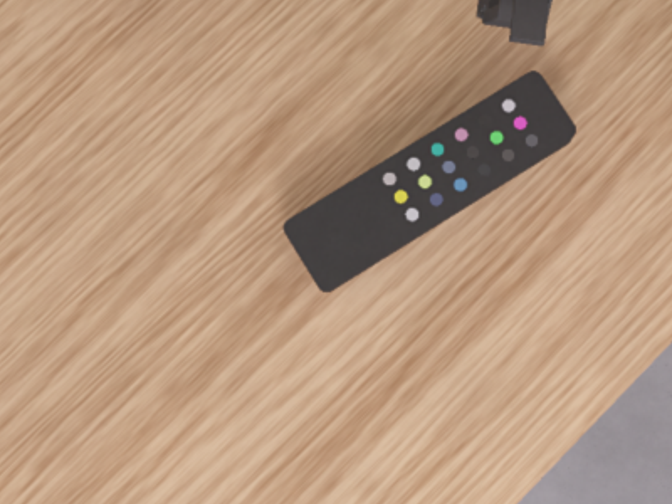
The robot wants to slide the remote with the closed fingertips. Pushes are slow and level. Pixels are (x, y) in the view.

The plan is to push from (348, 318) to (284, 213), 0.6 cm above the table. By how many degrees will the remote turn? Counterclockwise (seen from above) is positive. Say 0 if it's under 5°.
-31
